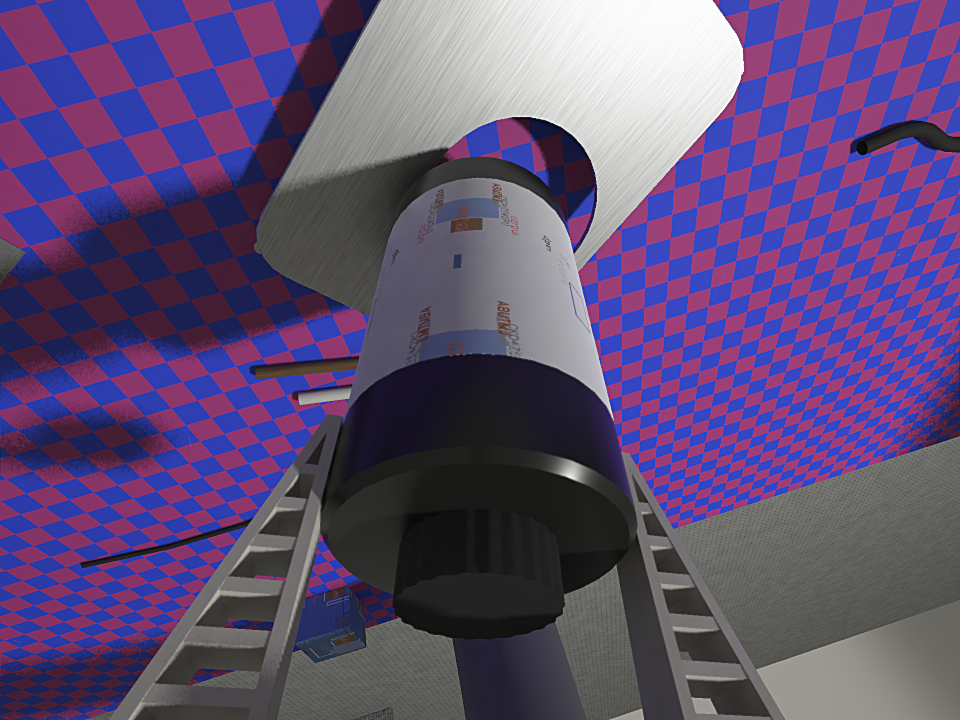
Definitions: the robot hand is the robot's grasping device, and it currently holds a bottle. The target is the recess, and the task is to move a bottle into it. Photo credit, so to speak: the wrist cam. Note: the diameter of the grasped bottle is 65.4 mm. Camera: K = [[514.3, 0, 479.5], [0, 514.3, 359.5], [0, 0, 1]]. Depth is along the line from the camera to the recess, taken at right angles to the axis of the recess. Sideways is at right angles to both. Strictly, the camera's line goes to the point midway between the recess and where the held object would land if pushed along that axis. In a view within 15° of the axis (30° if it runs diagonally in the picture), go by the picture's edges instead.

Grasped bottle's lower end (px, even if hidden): (479, 240)
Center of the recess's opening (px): (511, 213)
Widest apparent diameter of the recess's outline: 186 px
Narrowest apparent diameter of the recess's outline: 162 px
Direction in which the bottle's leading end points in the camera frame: [0.00, -0.69, 0.72]
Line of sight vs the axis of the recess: 29°
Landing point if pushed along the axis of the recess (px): (473, 227)
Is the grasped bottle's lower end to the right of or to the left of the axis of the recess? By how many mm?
16 mm left
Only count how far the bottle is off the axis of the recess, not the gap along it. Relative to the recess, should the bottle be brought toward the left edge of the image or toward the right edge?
It should be brought toward the right edge.
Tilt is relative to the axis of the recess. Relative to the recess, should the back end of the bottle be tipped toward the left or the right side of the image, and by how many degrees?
Toward the right side, 13 degrees
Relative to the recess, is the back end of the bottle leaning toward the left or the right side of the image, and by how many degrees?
Toward the left side, 13 degrees
